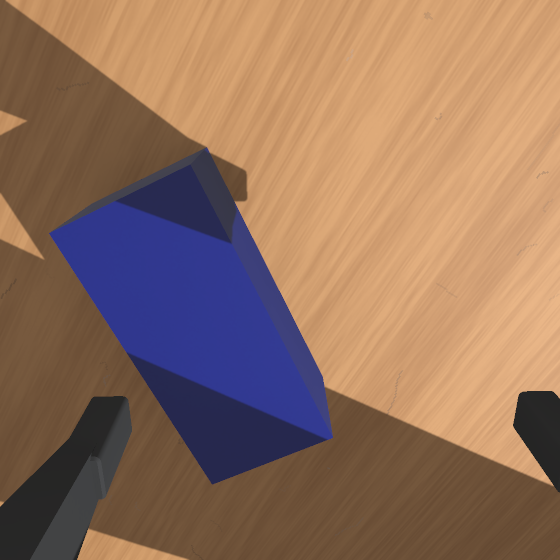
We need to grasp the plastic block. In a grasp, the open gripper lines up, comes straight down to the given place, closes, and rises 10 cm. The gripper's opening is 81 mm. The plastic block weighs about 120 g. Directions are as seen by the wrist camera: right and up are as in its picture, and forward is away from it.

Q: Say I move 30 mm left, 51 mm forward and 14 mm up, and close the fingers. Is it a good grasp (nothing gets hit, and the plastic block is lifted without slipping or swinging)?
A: Yes.
